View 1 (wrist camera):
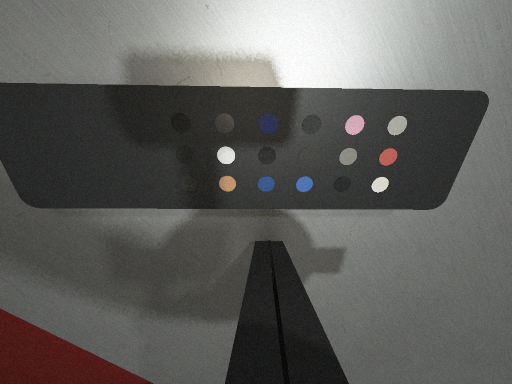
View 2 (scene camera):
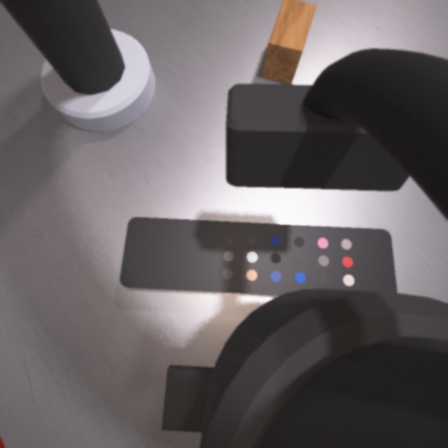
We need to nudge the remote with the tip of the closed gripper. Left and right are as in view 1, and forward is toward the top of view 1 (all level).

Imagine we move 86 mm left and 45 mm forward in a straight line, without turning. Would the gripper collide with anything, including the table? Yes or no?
Yes
